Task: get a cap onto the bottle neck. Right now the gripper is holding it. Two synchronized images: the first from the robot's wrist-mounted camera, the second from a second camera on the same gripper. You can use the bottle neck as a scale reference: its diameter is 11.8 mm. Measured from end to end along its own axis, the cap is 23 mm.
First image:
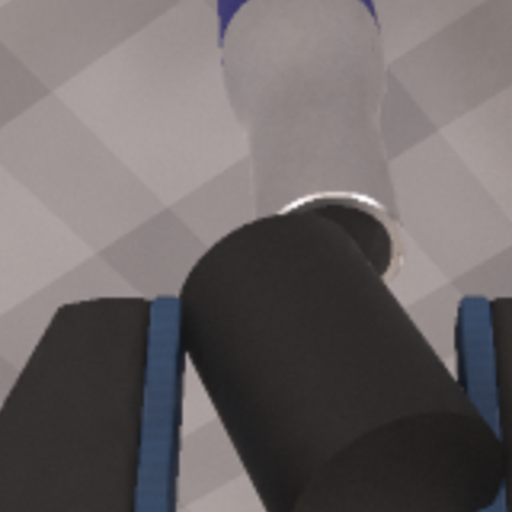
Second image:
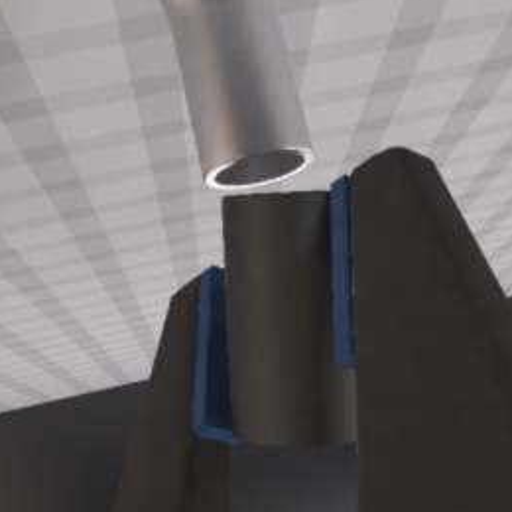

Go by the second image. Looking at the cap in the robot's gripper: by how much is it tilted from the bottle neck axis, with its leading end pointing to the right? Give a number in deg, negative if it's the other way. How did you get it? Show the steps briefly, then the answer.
Leading end at (298, 192)
20 mm back along its center line: (308, 397)
If it were straight, that would be at (347, 395)
The difference has a component of 39.2 px to the left
At about 10.55 px/mm, that's 39.2 / 10.55 = 3.7 mm
Its rear end leans asin(3.7 / 20) = 11° that way, so its leading end points to the right
Answer: +11
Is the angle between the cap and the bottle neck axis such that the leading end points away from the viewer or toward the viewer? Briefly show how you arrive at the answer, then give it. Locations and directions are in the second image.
If it were straight, the cap would be seen about 75° from end-on
It's seen about 89° from end-on
Its rear end leans 89 - 75 = 14° away from the viewer, so its leading end points toward the viewer
Answer: toward
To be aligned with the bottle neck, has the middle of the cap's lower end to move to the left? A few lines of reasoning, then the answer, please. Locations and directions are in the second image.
Leading end at (298, 192), bottle neck at (259, 170)
Gap along the axis ≈ 4.3 mm
Pushed straight on, it lands at (288, 151)
Its miss has a component of 32.1 px to the right
Scale that way ≈ 9.86 px/mm
Offset = 32.1 / 9.86 = 3.3 mm
Answer: yes
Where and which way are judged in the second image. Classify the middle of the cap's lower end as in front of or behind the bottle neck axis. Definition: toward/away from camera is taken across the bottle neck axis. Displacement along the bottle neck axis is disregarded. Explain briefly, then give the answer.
The second image: leading end at (298, 192), bottle neck at (259, 170)
The first image: leading end at (270, 295), bottle neck at (331, 254)
Let g be the gap along the axis, d the offset away from the second image's camera, and s the offset to the right in the second image
s ≈ 3.3 mm
In the second image it looks 3.0 mm out along the axis: 0.96 g + 0.28 d = 3.0
In the first image it looks -5.1 mm across the axis (right is positive): 0.82 d - 0.58 s = -5.1
Solving: g = 4.3 mm, d = -3.9 mm
Answer: in front
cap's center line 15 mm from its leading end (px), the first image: (348, 423)
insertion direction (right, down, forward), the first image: [-0.09, -0.59, 0.80]
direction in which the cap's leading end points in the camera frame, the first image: [-0.38, -0.53, 0.76]
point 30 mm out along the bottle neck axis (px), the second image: (328, 466)
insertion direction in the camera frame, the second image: [-0.23, -0.93, 0.29]
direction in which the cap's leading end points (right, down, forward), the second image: [-0.05, -1.00, 0.05]
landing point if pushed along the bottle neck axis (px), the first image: (267, 260)
